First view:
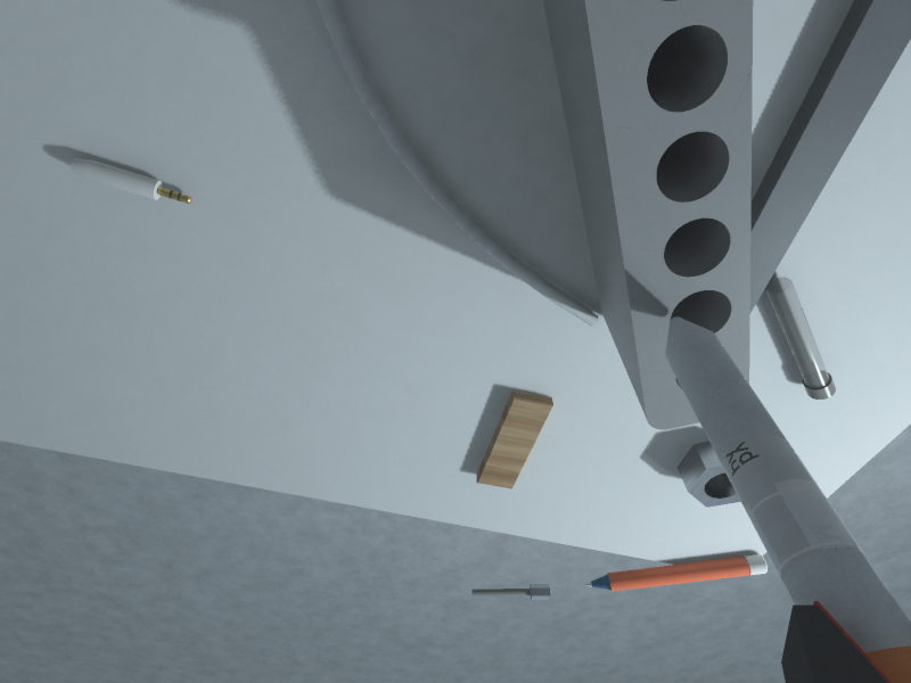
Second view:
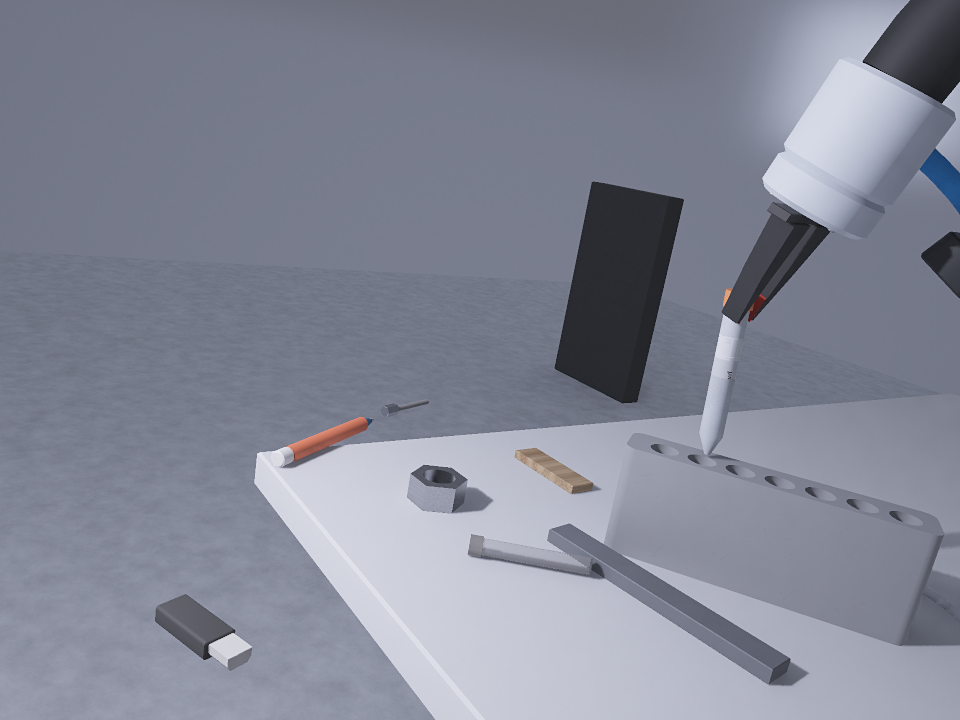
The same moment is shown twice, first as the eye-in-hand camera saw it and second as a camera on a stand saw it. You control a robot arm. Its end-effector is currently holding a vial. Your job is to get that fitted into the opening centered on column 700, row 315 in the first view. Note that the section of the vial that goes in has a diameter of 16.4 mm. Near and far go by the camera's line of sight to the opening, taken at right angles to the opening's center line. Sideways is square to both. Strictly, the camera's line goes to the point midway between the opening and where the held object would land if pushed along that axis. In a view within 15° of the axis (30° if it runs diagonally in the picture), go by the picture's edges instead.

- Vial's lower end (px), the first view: [675, 321]
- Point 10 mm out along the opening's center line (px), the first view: [712, 332]
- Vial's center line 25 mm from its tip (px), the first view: [704, 370]
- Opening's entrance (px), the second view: [701, 460]
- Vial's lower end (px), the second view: [707, 453]
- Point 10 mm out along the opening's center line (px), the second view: [705, 447]
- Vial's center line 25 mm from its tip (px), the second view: [713, 420]
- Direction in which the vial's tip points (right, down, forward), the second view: [-0.12, 0.96, 0.25]
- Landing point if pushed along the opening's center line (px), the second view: [706, 457]
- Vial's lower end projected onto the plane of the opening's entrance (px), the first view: [673, 317]
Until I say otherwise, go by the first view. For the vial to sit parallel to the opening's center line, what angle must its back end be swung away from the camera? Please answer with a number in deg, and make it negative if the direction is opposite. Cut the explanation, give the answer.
-3
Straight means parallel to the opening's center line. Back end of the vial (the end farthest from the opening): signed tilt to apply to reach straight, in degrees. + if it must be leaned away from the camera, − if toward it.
-3°
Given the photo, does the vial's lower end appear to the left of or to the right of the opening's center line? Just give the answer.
Left
